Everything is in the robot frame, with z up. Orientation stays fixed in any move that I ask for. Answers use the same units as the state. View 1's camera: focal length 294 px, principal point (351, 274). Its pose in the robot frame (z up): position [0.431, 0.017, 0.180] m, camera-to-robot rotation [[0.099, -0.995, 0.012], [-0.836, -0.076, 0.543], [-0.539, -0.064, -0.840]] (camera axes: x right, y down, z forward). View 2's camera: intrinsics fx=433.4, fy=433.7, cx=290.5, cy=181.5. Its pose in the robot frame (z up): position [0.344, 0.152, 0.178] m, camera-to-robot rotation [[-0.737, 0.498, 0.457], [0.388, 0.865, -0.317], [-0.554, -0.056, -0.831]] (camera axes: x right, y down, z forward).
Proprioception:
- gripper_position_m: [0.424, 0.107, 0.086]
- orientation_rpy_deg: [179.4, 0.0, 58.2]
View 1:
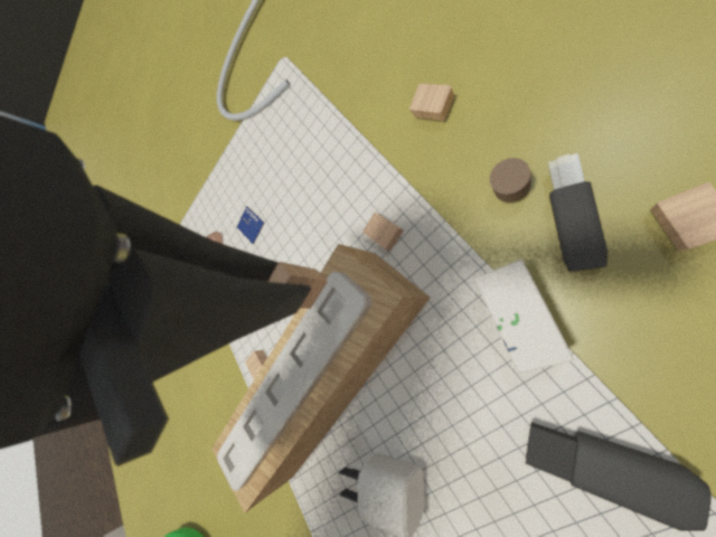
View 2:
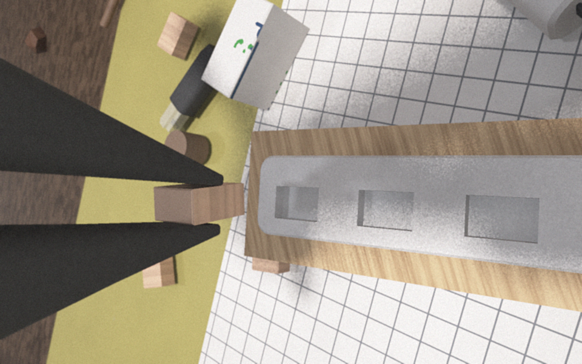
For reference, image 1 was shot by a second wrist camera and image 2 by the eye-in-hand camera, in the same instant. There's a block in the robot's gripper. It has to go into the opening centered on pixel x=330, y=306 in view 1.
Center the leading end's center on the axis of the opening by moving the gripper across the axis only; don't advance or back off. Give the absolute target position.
[0.415, 0.114, 0.086]

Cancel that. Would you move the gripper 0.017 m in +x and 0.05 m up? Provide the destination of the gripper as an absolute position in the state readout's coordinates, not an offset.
[0.441, 0.107, 0.136]
